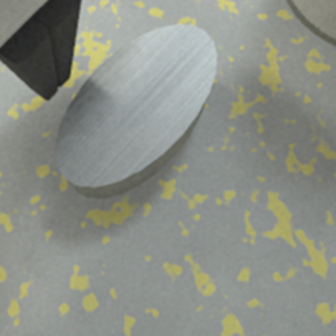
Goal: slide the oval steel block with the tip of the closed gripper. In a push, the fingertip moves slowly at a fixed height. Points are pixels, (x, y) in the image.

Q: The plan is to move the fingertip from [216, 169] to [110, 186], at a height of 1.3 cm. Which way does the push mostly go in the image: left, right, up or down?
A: left

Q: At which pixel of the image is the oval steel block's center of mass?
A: [139, 112]

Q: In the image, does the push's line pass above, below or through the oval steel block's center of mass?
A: Below it

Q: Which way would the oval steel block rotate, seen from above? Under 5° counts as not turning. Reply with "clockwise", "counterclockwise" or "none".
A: clockwise
